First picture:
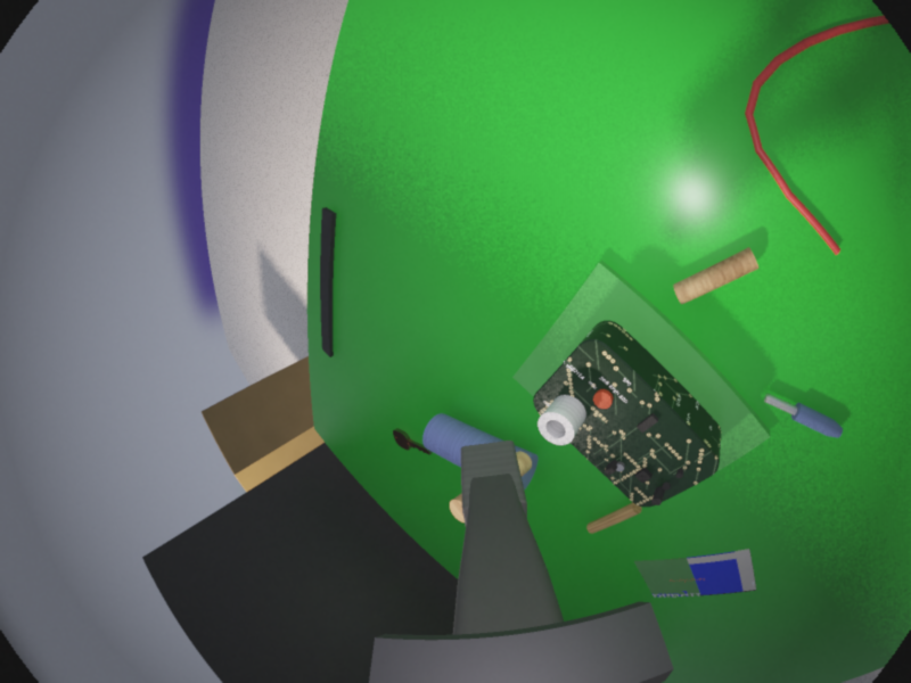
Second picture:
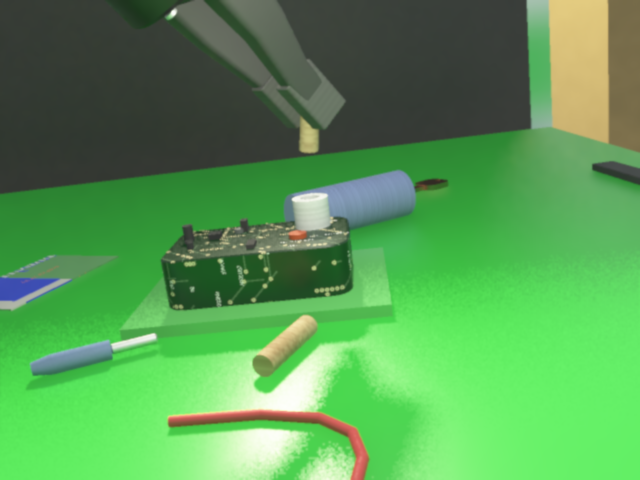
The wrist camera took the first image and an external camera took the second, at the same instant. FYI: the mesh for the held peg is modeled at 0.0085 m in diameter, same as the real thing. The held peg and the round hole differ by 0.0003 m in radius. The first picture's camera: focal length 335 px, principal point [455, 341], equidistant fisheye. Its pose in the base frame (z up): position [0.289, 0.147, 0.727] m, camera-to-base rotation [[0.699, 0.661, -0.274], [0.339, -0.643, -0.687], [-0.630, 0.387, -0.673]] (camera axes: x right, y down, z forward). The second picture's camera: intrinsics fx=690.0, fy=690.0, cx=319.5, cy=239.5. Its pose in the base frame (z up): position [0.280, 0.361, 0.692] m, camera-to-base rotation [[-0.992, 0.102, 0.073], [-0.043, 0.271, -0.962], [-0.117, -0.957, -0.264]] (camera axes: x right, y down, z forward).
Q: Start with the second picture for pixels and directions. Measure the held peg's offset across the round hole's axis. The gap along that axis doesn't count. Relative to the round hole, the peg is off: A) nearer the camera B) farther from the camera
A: B
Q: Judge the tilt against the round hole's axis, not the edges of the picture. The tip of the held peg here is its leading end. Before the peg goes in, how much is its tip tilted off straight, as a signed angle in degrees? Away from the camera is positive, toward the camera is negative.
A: +9°
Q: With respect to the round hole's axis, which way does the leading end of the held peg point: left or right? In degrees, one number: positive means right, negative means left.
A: -8
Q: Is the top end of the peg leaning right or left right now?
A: Right
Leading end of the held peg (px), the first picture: [522, 461]
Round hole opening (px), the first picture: [555, 429]
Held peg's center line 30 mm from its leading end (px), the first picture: [470, 502]
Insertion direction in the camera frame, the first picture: [0.63, -0.39, 0.67]
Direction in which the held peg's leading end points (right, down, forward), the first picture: [0.67, -0.19, 0.72]
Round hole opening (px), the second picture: [309, 197]
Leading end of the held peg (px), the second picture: [308, 150]
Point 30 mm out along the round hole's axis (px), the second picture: [301, 132]
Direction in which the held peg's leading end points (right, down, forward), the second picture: [-0.02, 0.91, 0.41]
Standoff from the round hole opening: 21.4 mm
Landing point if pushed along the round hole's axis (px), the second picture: [314, 195]
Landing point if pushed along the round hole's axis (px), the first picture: [548, 429]
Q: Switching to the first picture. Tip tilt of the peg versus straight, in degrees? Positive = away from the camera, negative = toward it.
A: +10°
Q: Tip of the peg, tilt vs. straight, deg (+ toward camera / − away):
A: -10°
